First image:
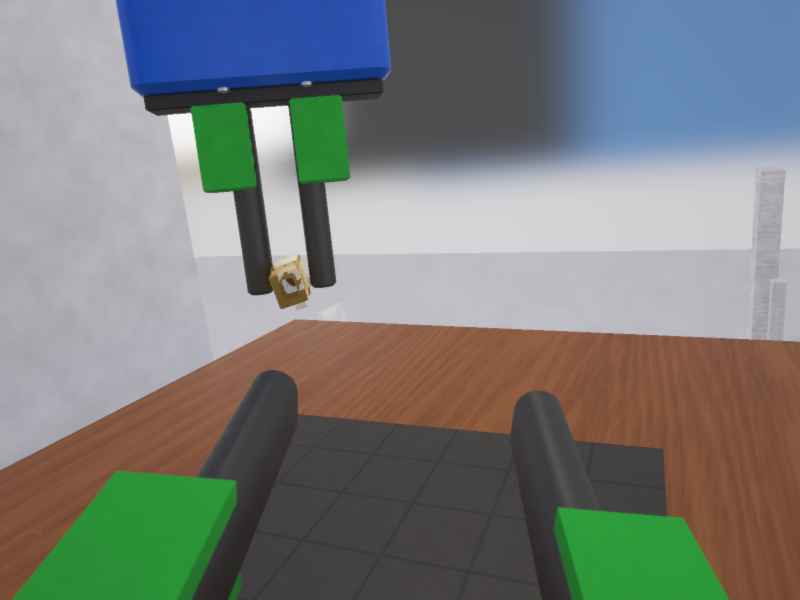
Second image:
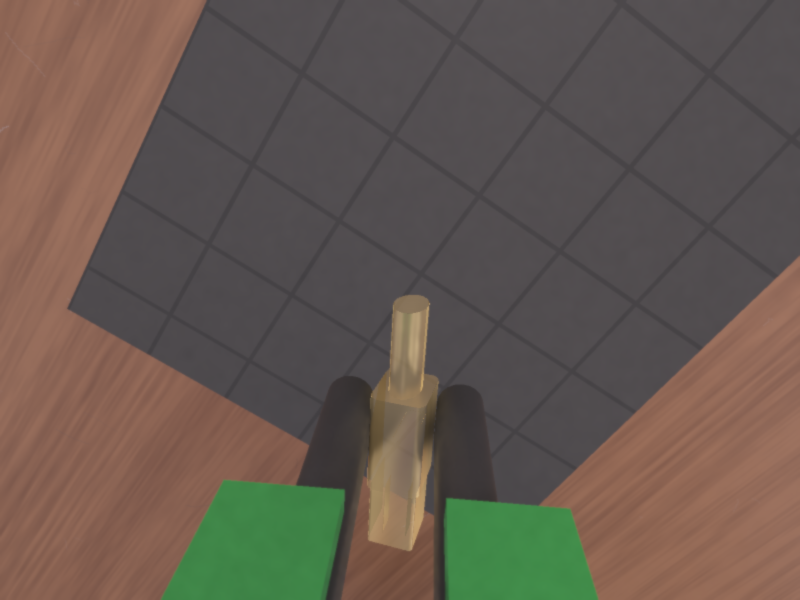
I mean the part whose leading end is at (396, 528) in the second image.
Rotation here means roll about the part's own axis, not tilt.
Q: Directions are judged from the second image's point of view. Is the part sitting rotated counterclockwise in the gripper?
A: No
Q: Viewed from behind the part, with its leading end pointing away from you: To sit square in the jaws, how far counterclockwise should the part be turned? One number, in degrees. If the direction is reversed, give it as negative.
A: 13
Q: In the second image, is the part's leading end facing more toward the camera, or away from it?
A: Away
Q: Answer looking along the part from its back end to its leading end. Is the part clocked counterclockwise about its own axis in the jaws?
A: No
